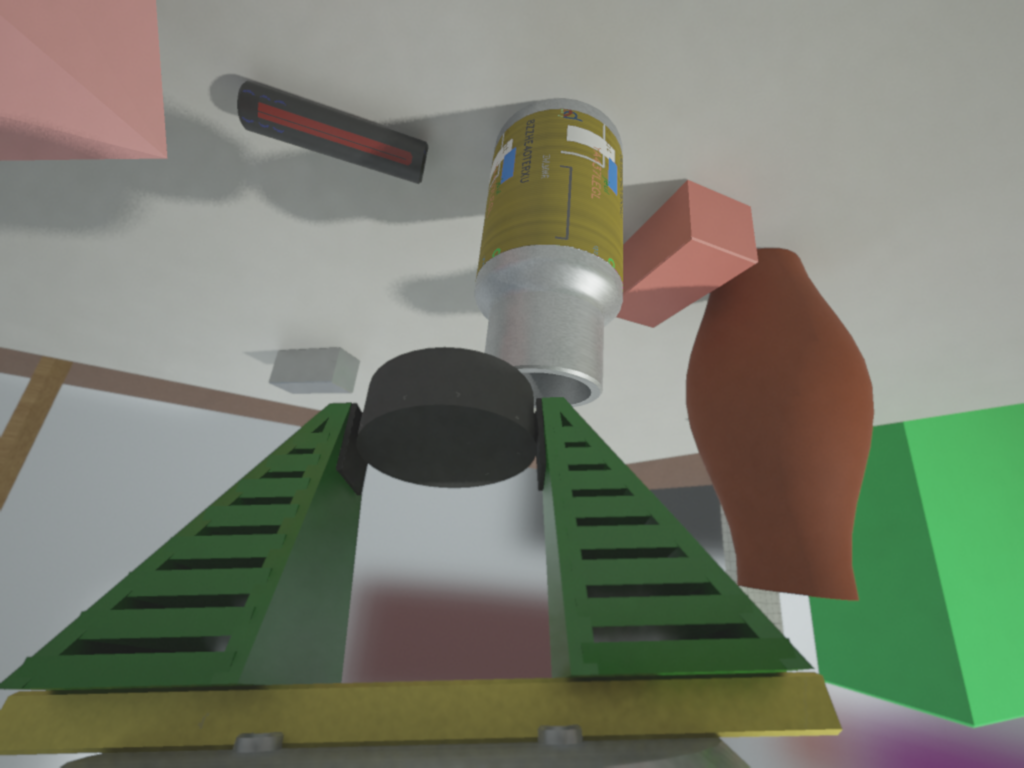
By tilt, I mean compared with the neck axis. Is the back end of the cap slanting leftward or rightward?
It slants rightward.
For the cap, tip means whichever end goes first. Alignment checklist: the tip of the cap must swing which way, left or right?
right
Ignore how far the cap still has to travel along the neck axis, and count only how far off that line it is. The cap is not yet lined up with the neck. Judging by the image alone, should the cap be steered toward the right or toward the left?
Toward the right
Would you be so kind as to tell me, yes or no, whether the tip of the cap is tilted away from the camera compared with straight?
Yes
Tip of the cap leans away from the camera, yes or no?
Yes
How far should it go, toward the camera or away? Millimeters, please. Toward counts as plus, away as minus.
-11.0 mm
